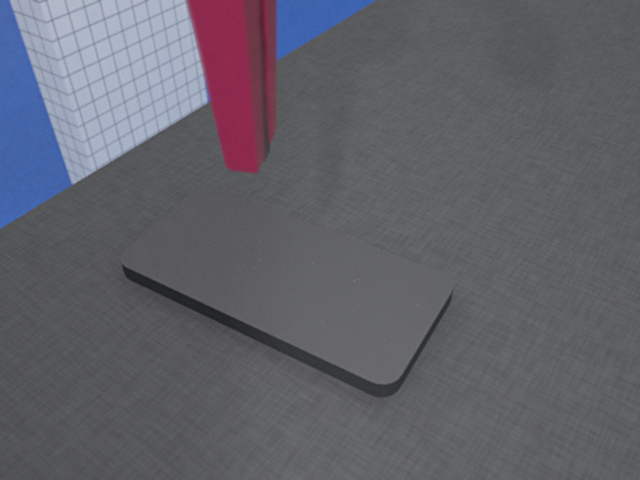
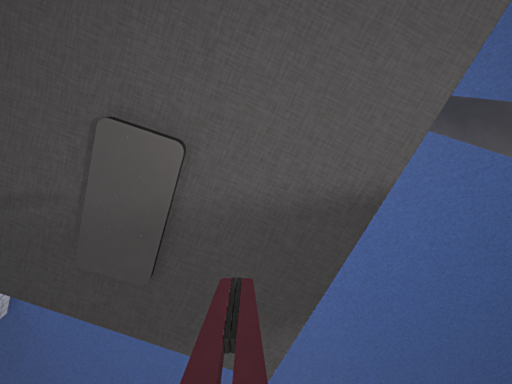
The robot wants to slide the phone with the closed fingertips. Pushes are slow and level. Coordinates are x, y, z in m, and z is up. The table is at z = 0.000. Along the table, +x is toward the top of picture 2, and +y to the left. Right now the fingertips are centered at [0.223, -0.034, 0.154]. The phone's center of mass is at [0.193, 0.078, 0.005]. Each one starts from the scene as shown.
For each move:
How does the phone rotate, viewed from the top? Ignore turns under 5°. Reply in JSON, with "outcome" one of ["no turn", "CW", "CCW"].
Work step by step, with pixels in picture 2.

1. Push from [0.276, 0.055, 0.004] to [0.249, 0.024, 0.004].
Center of mass: [127, 208]
Path: [141, 115] to [181, 148]
Looking along the push, its line passes 0.078 m left of the center of mass.
Pushing on the left turns it clockwise.
Answer: {"outcome": "CW"}

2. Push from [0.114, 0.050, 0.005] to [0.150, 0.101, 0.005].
Center of mass: [127, 208]
Path: [167, 279] to [111, 248]
Looking along the push, its line passes 0.048 m left of the center of mass.
Pushing on the left turns it clockwise.
Answer: {"outcome": "CW"}

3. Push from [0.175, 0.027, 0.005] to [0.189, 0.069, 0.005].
Center of mass: [127, 208]
Path: [185, 226] to [138, 211]
The line of the push goes through the center of mass.
That leaves almost no lever to turn it.
Answer: {"outcome": "no turn"}

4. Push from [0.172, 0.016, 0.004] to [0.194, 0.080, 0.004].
Center of mass: [127, 208]
Path: [196, 228] to [126, 206]
Looking along the push, its line passes 0.001 m right of the center of mass.
That leaves almost no lever to turn it.
Answer: {"outcome": "no turn"}

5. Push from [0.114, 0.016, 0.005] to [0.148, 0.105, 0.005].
Center of mass: [127, 208]
Path: [200, 280] to [106, 251]
Looking along the push, its line passes 0.052 m left of the center of mass.
Pushing on the left turns it clockwise.
Answer: {"outcome": "CW"}

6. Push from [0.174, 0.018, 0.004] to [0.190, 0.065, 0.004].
Center of mass: [127, 208]
Path: [194, 226] to [142, 210]
Looking along the push, its line passes 0.002 m right of the center of mass.
That leaves almost no lever to turn it.
Answer: {"outcome": "no turn"}
